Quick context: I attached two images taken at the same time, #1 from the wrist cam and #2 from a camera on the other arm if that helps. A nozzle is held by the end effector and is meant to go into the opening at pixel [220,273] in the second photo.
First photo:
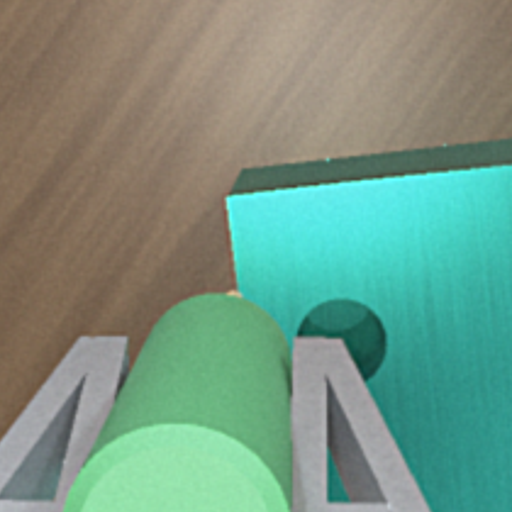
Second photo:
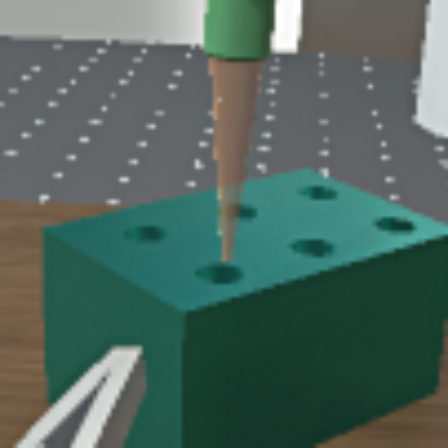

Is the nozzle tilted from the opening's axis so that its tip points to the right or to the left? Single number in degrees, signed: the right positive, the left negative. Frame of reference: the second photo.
0.5
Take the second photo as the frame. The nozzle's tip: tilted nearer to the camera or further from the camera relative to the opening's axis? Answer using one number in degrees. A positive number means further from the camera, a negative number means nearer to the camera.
-0.2
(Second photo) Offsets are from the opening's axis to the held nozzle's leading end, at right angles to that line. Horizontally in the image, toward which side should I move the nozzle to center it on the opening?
The left.
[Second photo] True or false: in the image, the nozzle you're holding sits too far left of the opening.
False
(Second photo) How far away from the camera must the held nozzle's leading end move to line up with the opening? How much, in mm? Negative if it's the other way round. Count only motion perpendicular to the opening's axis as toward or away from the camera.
13.1
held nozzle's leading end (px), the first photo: (233, 299)
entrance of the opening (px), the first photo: (341, 343)
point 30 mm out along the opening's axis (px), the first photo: (347, 397)
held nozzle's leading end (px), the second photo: (227, 259)
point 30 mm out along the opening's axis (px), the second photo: (227, 133)
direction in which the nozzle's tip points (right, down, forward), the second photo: [-0.10, 0.90, 0.43]
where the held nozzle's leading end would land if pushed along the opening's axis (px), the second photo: (225, 300)
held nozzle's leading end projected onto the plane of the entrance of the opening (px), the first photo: (236, 288)
